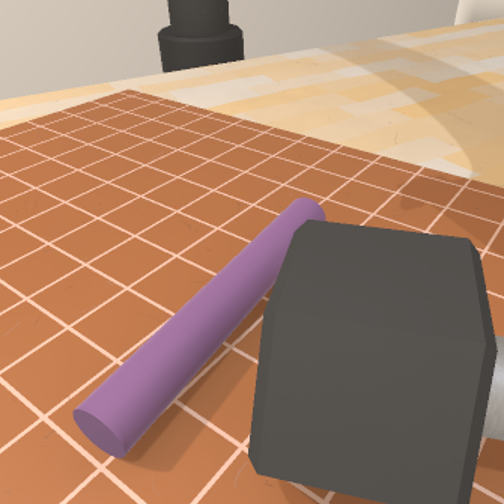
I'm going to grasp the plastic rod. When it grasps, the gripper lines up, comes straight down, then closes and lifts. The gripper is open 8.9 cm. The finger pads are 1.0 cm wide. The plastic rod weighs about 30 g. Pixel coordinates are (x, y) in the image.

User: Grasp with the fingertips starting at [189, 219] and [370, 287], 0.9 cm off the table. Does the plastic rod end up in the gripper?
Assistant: Yes
